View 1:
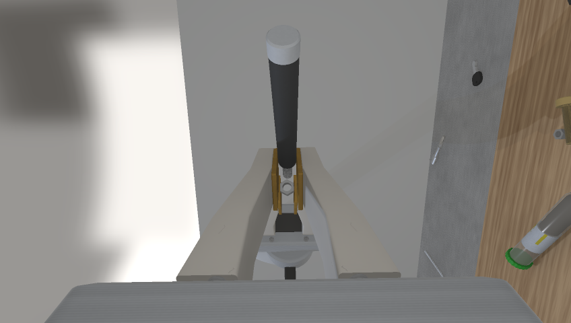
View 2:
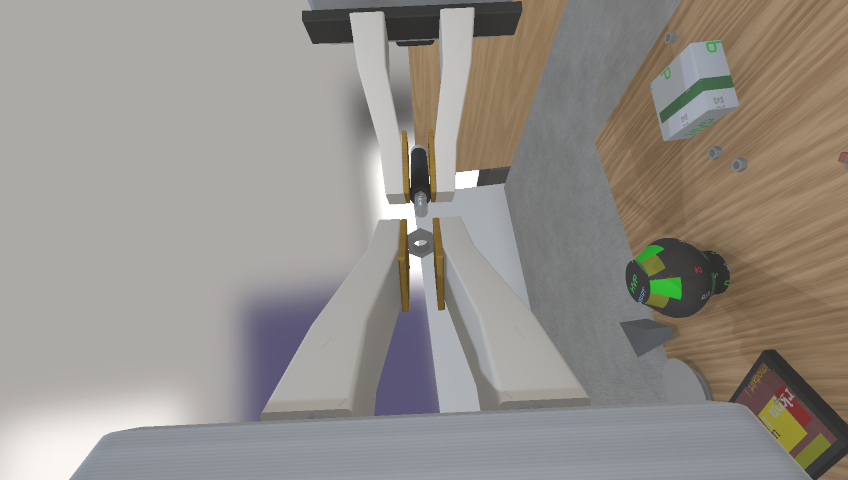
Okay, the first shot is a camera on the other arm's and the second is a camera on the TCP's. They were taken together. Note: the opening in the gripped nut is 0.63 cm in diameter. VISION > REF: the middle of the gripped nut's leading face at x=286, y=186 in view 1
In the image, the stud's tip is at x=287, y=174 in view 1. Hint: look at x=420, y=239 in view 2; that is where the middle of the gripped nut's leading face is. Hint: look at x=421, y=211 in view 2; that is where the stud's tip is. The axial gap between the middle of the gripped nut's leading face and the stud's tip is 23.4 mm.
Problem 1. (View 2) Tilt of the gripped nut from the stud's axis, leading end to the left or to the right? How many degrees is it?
3.2° left
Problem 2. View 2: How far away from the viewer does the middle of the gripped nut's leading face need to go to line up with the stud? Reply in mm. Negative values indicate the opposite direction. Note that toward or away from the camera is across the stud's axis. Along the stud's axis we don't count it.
-1.5
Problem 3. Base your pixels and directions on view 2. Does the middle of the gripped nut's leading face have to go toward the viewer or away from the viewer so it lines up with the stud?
Toward
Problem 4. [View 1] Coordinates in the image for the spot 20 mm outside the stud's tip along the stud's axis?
x=288, y=186
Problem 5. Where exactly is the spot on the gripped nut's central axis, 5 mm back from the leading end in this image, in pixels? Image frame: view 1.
x=287, y=188
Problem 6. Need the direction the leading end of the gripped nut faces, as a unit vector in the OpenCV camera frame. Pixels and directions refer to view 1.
[-0.07, -0.34, -0.94]
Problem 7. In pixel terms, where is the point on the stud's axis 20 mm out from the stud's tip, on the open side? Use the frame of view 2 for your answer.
x=422, y=231
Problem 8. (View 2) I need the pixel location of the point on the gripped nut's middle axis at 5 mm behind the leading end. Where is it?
x=421, y=246
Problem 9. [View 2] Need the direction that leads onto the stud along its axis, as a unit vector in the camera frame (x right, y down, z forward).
[-0.02, -0.46, 0.89]
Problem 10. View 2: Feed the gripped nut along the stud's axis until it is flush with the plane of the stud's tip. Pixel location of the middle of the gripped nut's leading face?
x=419, y=214
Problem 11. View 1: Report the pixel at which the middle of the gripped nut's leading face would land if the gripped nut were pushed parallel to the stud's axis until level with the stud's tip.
x=286, y=172
